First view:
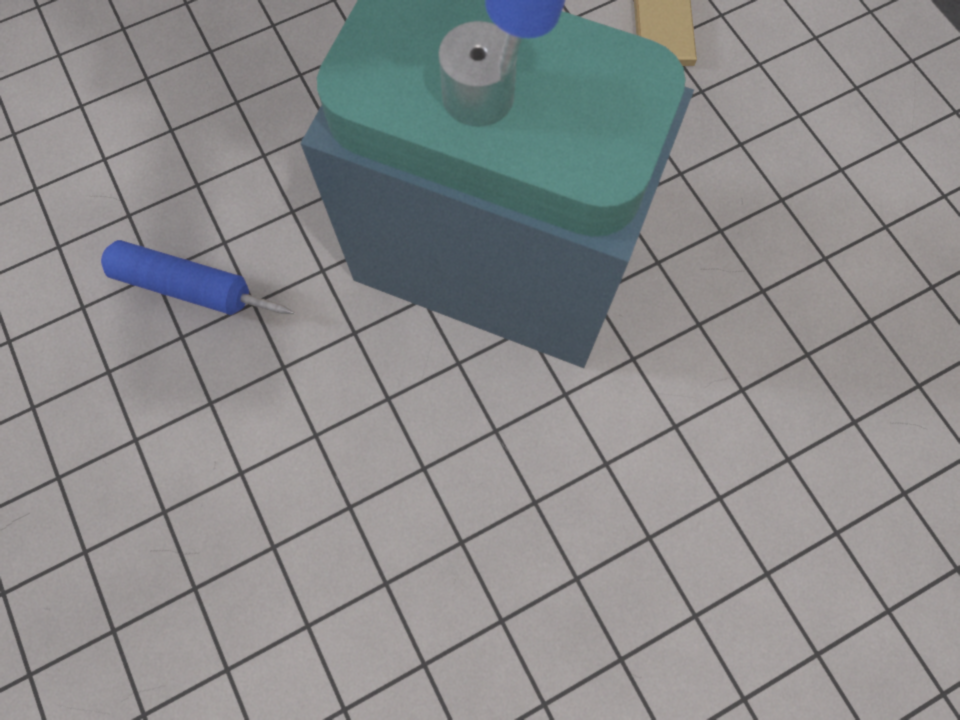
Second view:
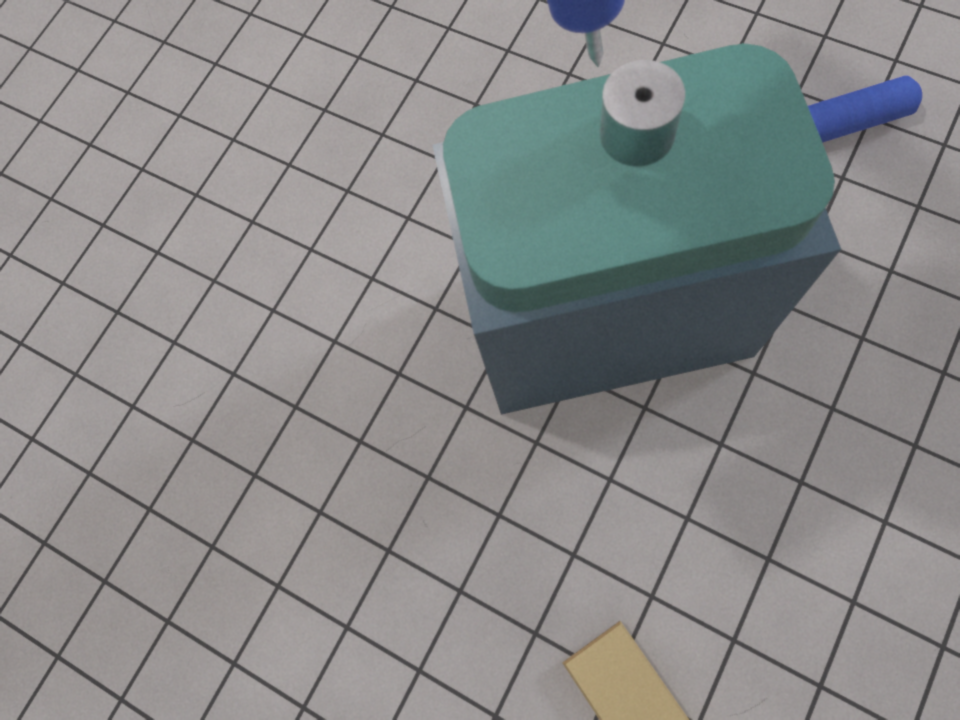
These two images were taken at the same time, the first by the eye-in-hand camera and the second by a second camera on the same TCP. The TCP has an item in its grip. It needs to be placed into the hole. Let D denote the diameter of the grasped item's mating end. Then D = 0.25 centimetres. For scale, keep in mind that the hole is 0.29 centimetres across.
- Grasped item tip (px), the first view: x=501, y=80
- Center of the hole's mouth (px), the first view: x=478, y=53
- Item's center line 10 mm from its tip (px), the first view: x=513, y=40
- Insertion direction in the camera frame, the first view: [0.00, 0.31, 0.95]
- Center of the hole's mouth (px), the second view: x=643, y=94
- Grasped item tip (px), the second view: x=598, y=66
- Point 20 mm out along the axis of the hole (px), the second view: x=657, y=8
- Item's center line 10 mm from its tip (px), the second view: x=591, y=29
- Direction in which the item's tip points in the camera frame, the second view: [0.24, 0.22, 0.95]
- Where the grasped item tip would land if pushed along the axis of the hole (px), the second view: x=597, y=76
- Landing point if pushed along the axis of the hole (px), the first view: x=501, y=90
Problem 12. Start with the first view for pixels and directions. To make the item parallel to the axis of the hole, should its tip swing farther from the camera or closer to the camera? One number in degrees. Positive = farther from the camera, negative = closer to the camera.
-1
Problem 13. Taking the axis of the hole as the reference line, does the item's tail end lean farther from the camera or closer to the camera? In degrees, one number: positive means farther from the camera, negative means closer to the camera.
-1
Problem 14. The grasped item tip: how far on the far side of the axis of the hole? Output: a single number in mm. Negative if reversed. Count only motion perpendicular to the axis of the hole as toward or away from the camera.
-8
